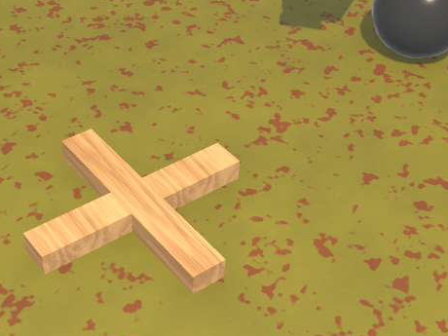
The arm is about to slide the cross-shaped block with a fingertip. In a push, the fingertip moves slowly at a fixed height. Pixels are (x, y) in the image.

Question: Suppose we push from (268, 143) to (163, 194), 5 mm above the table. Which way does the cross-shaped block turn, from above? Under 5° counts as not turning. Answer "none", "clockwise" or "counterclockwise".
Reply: none
